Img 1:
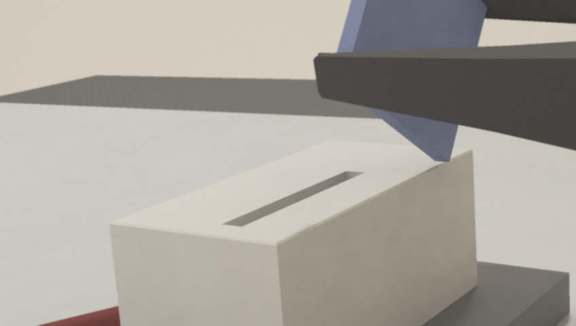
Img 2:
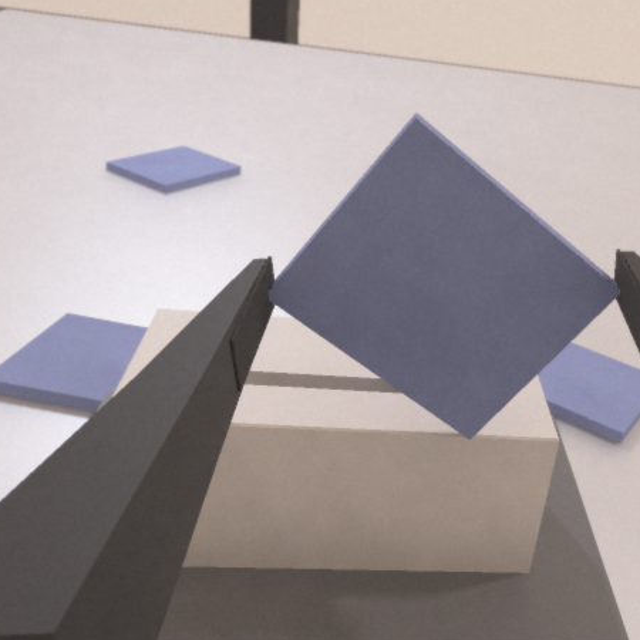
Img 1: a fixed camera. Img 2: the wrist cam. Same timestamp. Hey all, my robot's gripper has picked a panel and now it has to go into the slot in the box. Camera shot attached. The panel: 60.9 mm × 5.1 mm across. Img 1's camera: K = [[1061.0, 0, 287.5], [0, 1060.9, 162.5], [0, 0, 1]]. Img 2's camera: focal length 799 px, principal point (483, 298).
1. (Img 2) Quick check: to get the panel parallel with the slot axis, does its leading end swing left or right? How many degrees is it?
33° right

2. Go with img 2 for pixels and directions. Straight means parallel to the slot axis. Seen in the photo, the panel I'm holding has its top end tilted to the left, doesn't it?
No

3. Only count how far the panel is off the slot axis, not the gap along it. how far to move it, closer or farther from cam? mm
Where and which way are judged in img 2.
farther, 20.0 mm

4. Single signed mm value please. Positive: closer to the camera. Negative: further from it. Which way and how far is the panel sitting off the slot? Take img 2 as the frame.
20.0

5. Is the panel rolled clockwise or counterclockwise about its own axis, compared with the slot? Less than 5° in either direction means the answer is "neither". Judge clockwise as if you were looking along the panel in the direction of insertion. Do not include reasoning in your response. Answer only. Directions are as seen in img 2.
neither

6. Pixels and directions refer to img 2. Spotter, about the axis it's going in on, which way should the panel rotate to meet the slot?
Counterclockwise

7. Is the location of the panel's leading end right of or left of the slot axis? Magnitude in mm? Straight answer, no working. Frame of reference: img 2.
21.1 mm right

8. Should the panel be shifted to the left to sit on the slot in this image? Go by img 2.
Yes

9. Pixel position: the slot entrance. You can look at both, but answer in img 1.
(298, 196)

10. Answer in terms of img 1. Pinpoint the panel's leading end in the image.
(393, 123)

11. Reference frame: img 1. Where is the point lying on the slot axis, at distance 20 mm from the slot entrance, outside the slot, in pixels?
(293, 126)

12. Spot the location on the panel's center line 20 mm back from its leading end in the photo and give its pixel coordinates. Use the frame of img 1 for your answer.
(410, 59)

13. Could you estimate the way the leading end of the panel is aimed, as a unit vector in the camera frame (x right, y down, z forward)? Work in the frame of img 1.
[-0.26, 0.93, -0.25]

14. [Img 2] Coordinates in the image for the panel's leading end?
(372, 367)

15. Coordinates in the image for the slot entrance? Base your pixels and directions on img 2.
(286, 379)

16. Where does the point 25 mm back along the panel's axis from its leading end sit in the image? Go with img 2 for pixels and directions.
(441, 294)

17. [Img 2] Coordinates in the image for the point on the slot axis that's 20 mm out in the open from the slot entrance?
(288, 313)

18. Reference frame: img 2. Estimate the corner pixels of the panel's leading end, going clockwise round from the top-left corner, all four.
(267, 287), (468, 428), (469, 440), (263, 297)

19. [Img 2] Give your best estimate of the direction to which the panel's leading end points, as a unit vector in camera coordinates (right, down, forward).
[-0.66, 0.69, 0.29]

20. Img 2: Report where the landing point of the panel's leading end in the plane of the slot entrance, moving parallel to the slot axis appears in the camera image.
(366, 428)

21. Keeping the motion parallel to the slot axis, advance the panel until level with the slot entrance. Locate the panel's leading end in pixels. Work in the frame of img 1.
(396, 183)

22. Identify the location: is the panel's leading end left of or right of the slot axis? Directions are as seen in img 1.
Right
